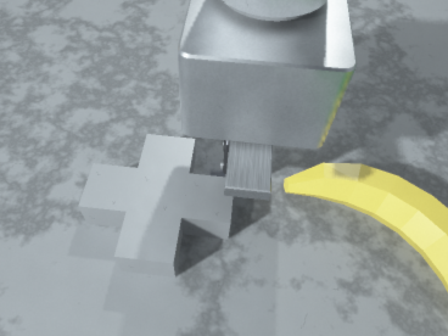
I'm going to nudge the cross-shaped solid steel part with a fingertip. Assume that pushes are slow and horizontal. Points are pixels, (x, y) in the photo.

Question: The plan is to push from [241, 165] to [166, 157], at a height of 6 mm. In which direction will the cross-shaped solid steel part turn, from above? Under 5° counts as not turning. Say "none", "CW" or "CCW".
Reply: CCW

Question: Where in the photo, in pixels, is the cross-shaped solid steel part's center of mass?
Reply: [160, 201]
